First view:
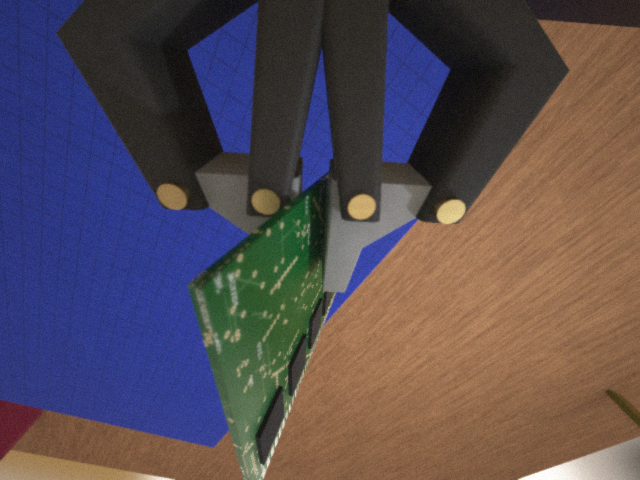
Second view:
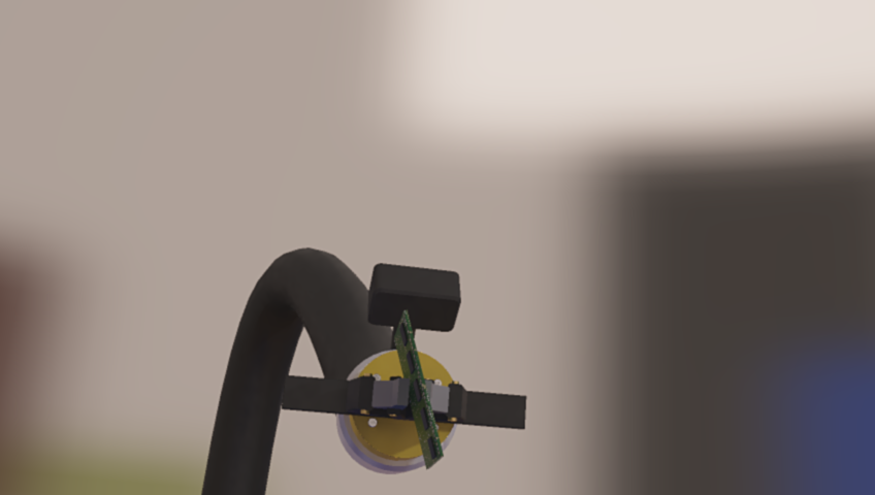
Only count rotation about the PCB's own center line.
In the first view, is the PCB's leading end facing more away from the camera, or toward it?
Away
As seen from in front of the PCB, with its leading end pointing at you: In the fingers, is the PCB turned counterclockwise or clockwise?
Counterclockwise
